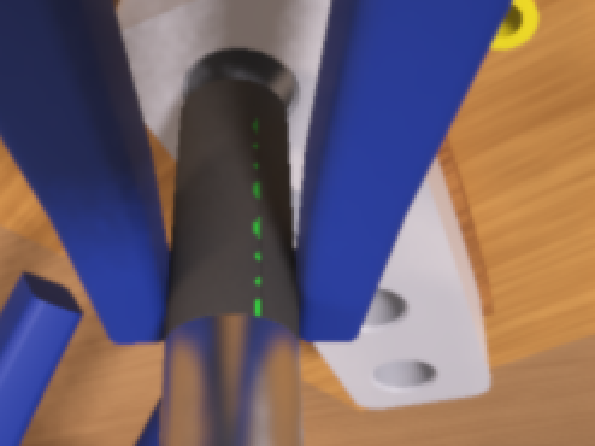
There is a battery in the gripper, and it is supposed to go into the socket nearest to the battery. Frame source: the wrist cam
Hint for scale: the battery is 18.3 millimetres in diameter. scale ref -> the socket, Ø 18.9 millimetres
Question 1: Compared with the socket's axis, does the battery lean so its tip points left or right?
left
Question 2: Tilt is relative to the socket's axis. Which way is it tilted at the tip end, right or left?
left
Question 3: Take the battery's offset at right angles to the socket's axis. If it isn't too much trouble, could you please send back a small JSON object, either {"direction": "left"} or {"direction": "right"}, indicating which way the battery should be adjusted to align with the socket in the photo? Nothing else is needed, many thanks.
{"direction": "right"}
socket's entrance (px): x=240, y=93
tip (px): x=234, y=117
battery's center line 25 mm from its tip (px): x=232, y=227
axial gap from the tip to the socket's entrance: 6.8 mm
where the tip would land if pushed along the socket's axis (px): x=236, y=92
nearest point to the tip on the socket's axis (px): x=238, y=117
